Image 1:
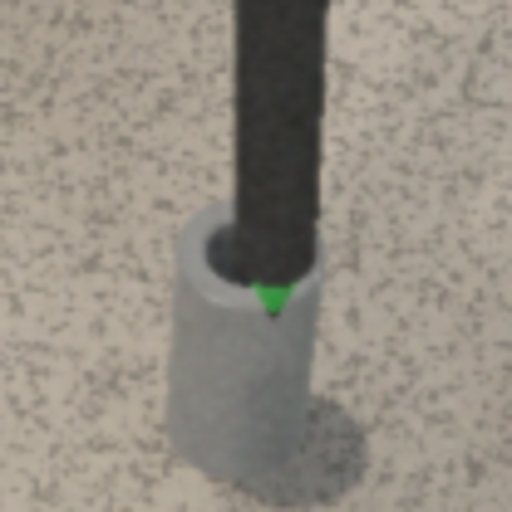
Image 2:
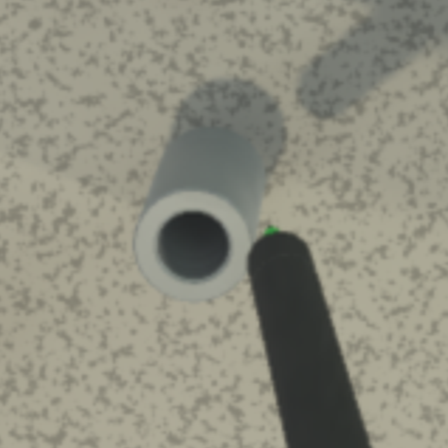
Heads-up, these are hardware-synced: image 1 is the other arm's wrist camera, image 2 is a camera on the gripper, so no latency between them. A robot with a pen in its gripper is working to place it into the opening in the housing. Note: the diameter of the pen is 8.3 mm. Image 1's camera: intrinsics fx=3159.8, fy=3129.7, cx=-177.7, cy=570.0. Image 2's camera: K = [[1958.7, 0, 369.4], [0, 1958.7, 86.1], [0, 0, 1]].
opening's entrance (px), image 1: (251, 250)
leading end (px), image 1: (273, 316)
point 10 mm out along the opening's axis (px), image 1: (256, 188)
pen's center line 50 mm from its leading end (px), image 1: (280, 30)
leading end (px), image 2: (270, 227)
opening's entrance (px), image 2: (193, 246)
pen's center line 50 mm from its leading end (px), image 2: (313, 391)
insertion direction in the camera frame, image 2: [0.00, -0.24, 0.97]
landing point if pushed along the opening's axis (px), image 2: (271, 222)
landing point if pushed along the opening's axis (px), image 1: (272, 328)
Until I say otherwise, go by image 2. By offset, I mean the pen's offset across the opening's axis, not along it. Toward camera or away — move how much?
5.4 mm away from the camera.
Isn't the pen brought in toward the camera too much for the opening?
Yes
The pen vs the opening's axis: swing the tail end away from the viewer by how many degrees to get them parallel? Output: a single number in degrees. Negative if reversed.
0
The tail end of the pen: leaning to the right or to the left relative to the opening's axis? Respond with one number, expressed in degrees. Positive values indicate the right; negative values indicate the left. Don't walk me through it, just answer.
+8
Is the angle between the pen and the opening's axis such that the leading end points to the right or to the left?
left
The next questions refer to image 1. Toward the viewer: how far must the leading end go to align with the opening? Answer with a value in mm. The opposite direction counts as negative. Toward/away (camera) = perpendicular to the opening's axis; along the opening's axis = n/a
-10.4
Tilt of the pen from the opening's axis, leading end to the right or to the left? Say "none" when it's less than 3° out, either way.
none
